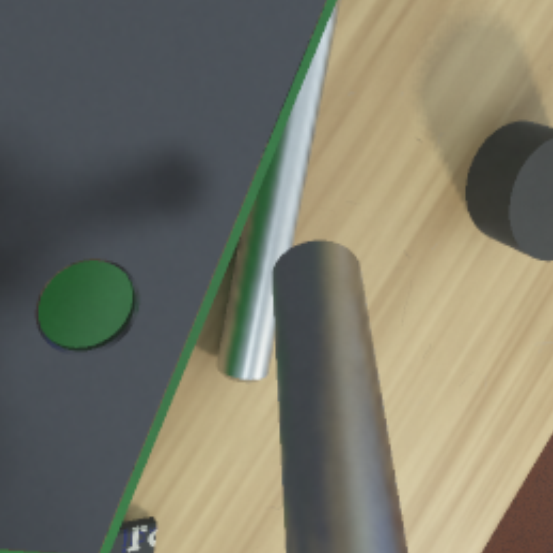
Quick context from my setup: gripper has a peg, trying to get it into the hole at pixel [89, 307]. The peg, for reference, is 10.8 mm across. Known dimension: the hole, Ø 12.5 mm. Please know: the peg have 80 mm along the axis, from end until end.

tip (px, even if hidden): (316, 268)
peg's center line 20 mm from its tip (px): (329, 391)
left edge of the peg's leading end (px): (282, 266)
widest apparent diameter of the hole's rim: 101 px
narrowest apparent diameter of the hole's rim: 86 px
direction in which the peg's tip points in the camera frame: [-0.16, -0.57, 0.81]
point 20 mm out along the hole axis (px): (136, 367)
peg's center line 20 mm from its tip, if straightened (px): (403, 327)
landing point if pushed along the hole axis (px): (242, 218)
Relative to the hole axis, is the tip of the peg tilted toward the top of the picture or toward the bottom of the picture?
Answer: up
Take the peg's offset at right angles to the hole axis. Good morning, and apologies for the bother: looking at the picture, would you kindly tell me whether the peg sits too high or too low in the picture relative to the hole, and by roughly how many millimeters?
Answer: Too high, by 8 mm
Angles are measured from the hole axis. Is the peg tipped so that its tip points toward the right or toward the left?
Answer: Its tip points toward the right.
